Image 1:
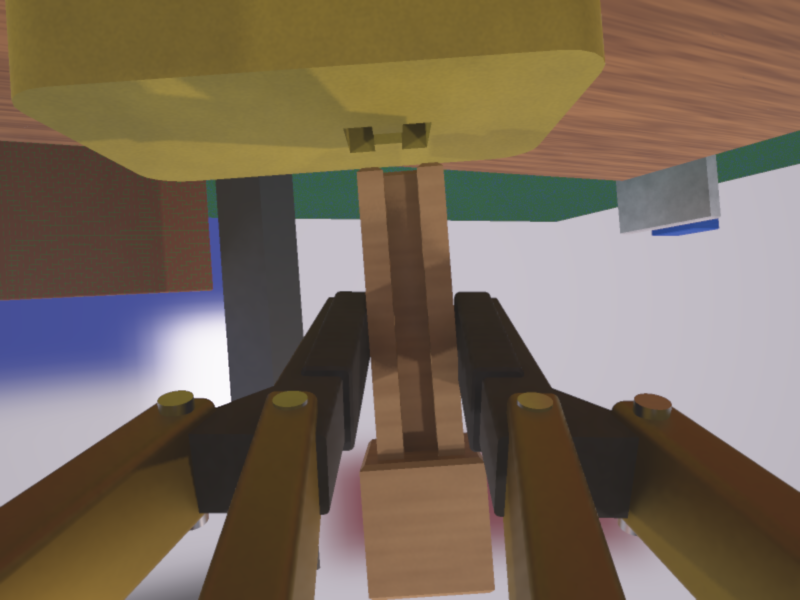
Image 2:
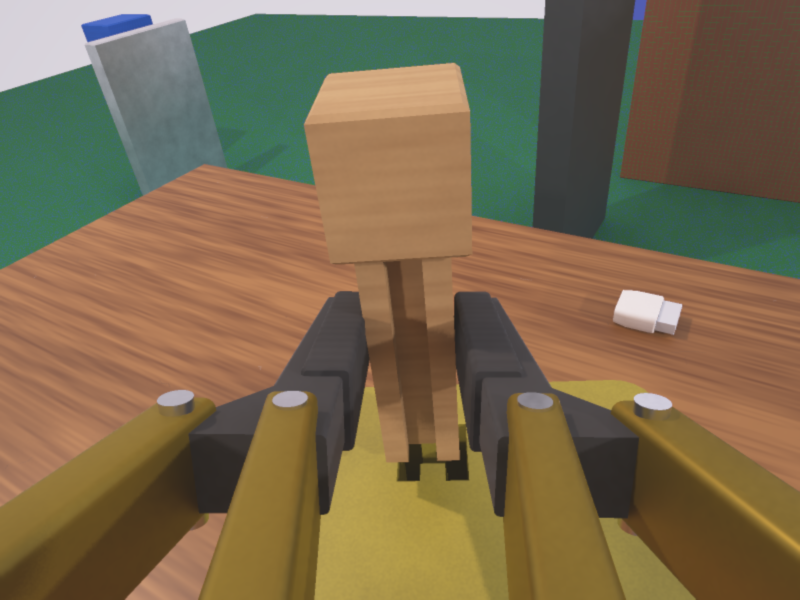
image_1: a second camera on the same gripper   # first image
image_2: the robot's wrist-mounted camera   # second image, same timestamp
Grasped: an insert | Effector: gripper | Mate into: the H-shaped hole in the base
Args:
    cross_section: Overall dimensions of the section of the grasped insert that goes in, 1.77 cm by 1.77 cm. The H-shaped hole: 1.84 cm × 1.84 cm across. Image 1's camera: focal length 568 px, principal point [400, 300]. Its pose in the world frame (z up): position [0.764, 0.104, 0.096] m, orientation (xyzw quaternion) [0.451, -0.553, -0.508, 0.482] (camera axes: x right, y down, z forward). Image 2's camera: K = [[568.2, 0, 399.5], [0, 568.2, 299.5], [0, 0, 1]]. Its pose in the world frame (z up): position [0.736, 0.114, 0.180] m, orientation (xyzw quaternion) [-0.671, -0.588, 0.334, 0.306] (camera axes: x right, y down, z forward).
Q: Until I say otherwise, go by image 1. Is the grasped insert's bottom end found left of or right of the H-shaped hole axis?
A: Right

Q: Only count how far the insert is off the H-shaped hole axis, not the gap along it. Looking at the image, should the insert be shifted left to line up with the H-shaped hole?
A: Yes

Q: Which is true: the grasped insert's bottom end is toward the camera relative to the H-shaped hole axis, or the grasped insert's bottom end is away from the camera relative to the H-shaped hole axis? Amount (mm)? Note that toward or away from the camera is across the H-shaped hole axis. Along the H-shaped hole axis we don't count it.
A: Toward, 1.6 mm

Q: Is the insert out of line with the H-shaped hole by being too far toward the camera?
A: Yes
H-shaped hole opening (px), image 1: [388, 138]
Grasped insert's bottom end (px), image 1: [400, 174]
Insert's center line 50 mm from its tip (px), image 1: [417, 401]
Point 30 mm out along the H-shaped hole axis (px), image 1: [398, 273]
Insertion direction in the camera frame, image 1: [-0.07, -1.00, 0.02]
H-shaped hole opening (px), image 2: [432, 451]
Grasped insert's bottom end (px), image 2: [422, 435]
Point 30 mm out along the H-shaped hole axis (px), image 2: [425, 368]
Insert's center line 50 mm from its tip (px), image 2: [406, 271]
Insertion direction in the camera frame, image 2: [0.09, 0.80, 0.59]
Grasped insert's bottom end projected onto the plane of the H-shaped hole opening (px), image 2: [424, 456]
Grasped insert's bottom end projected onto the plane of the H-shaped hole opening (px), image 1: [397, 135]
